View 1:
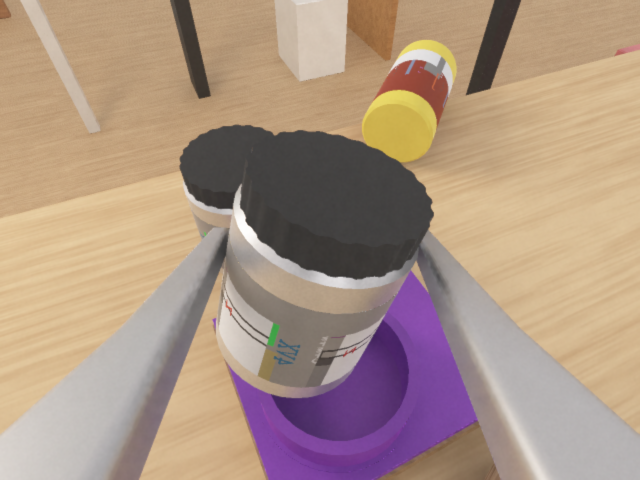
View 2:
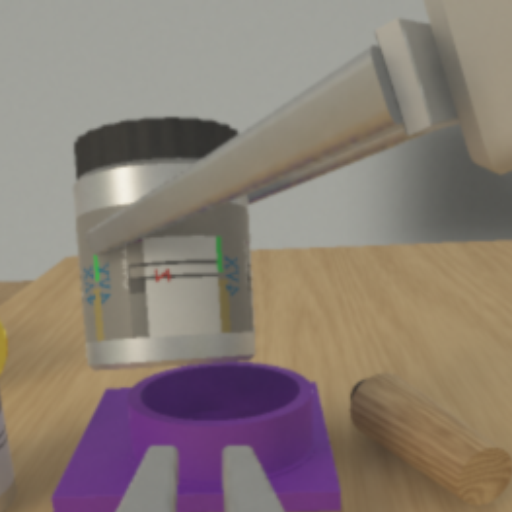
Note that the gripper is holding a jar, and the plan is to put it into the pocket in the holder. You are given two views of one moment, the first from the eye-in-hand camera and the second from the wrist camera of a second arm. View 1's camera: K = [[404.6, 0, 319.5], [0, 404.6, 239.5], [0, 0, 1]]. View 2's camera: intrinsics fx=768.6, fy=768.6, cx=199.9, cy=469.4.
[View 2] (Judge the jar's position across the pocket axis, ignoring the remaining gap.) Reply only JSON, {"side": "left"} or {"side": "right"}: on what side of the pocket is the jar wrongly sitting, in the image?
{"side": "left"}
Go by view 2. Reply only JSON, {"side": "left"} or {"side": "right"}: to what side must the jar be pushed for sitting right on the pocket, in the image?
{"side": "right"}
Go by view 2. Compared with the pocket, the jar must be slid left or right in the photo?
Right
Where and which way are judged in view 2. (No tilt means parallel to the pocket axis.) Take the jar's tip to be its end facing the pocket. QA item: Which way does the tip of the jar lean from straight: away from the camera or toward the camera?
The tip leans 17° toward the camera.
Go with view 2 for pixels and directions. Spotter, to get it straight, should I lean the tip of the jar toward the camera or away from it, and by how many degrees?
Away from the camera, 17°
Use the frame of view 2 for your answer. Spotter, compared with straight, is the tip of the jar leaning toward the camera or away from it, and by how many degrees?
Toward the camera, 17°
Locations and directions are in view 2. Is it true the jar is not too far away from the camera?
Yes
